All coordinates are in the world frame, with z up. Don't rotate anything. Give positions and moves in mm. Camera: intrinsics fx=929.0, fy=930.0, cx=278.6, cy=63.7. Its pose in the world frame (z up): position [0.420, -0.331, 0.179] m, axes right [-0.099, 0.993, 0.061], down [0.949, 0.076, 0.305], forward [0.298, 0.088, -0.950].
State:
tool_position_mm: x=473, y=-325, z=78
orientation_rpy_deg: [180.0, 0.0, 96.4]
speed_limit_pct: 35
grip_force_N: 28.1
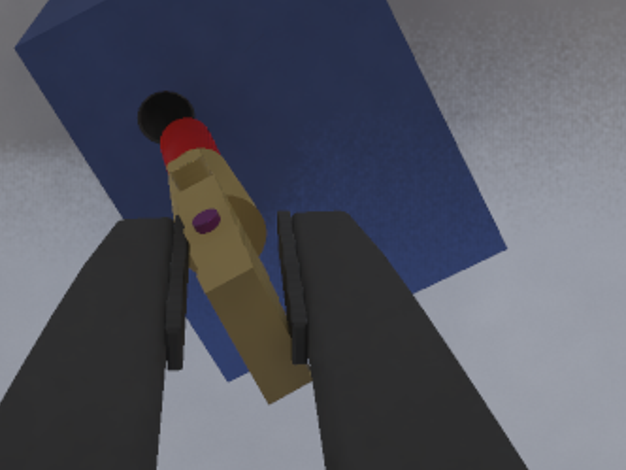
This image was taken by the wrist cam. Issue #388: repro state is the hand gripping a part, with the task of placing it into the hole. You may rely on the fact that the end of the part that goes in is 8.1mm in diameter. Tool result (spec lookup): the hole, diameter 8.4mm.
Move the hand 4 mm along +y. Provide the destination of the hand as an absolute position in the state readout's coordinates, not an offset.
x=473, y=-321, z=78
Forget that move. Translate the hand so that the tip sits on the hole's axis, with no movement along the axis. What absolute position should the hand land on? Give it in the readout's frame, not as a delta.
x=471, y=-328, z=78
